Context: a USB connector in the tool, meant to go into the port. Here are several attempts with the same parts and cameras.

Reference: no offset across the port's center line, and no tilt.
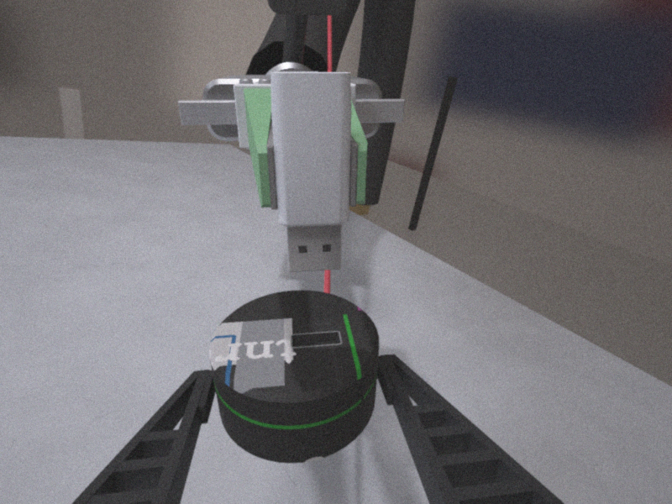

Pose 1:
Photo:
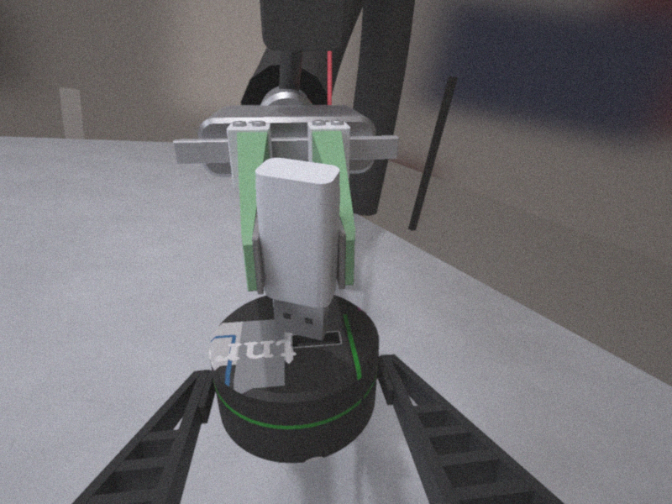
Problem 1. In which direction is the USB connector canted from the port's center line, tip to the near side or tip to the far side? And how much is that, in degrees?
Far side, 8.8°
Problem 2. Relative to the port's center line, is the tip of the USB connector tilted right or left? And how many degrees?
Left, 1.0°
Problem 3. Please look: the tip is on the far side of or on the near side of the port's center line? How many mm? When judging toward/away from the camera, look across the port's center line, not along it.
Near side, 3.2 mm
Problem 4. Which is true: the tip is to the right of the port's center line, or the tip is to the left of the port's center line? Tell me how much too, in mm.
Left, 3.5 mm
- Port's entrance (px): (316, 339)
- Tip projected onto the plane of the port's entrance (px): (302, 348)
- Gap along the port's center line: 6.0 mm

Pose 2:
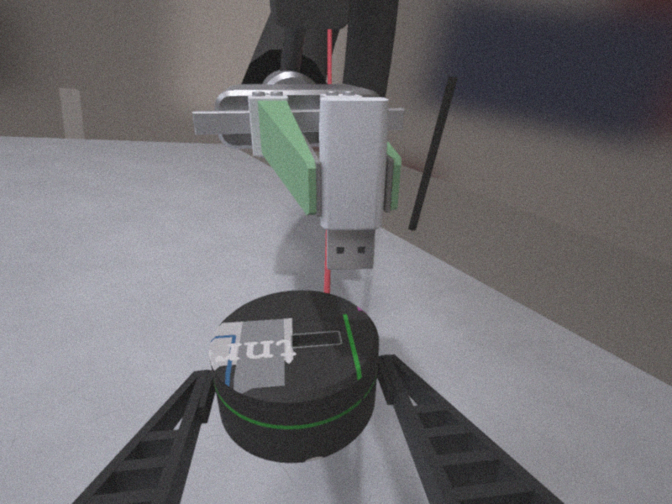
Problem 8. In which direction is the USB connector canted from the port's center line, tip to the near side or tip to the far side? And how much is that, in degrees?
0.0°
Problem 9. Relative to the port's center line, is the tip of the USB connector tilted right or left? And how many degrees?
0.0°
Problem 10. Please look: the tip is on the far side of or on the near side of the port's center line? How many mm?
Far side, 10.3 mm
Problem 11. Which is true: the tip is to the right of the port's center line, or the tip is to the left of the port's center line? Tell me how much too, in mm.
Right, 8.7 mm
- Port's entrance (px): (316, 339)
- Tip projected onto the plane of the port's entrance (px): (348, 315)
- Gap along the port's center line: 16.0 mm

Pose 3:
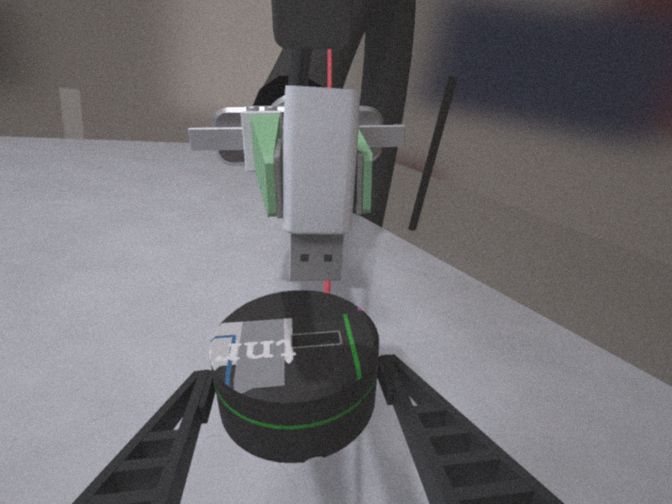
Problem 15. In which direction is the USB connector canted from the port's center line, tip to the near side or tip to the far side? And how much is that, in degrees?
Near side, 5.4°
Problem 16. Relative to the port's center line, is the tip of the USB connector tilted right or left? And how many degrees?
Left, 3.2°
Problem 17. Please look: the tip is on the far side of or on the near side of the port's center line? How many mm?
Near side, 0.1 mm
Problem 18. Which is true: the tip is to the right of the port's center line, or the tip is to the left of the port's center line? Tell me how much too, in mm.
0.0 mm
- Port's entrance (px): (316, 339)
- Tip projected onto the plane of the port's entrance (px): (316, 339)
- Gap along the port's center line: 18.6 mm

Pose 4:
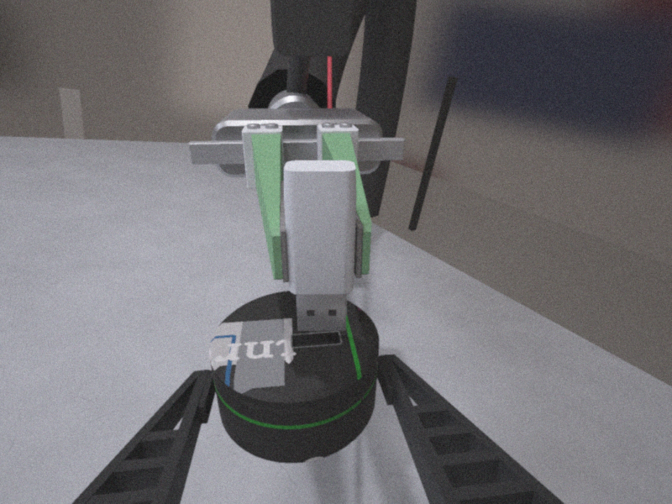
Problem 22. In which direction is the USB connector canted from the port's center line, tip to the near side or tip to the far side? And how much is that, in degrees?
Far side, 0.7°
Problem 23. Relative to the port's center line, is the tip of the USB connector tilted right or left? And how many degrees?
0.0°
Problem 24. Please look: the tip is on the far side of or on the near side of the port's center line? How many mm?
Far side, 0.4 mm
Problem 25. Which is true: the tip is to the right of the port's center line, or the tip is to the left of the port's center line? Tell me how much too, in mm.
Right, 1.6 mm
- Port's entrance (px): (316, 339)
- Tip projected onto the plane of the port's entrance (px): (322, 338)
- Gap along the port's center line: 4.0 mm
